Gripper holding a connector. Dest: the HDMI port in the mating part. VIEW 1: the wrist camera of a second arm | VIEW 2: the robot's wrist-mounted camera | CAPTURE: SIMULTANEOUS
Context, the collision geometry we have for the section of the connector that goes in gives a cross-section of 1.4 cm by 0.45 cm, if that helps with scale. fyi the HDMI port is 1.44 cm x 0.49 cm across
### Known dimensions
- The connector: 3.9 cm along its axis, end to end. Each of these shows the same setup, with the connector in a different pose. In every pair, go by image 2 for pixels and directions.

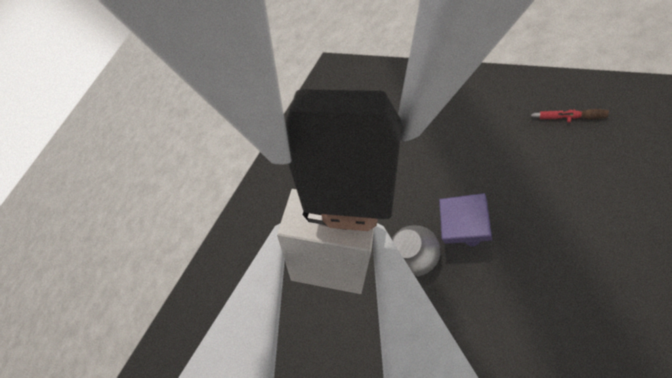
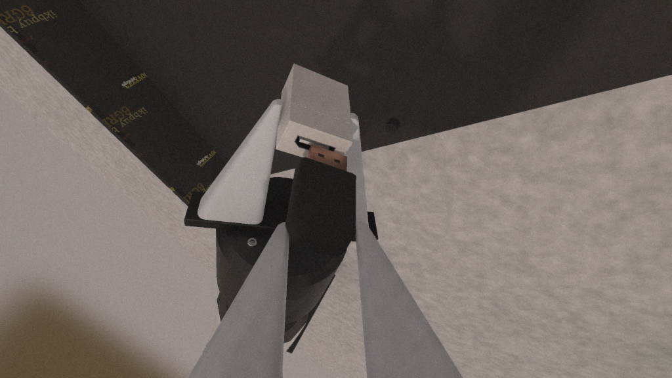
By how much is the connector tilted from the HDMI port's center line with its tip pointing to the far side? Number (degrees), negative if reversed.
2
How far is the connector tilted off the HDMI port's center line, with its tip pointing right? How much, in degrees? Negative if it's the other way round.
5
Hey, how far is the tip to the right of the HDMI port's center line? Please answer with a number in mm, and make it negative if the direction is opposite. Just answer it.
4.7
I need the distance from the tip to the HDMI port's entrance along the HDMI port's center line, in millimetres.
0.8

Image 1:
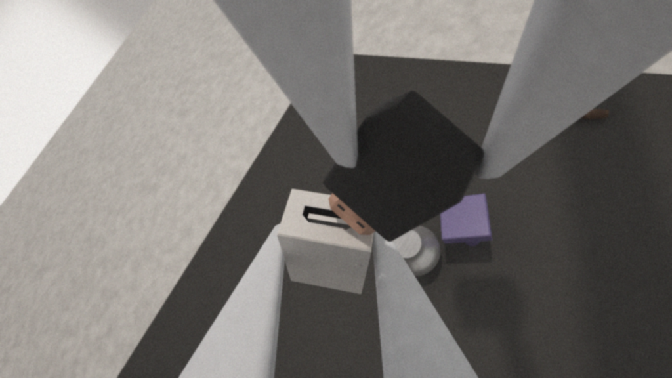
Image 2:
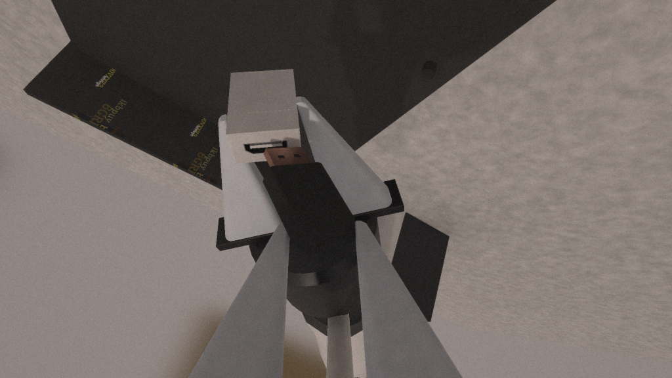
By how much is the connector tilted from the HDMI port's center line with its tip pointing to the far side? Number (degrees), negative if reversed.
-4
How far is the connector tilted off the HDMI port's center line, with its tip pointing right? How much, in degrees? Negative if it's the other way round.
-20
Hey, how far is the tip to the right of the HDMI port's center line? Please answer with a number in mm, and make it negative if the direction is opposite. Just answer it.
5.3
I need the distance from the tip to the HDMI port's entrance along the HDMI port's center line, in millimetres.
2.6
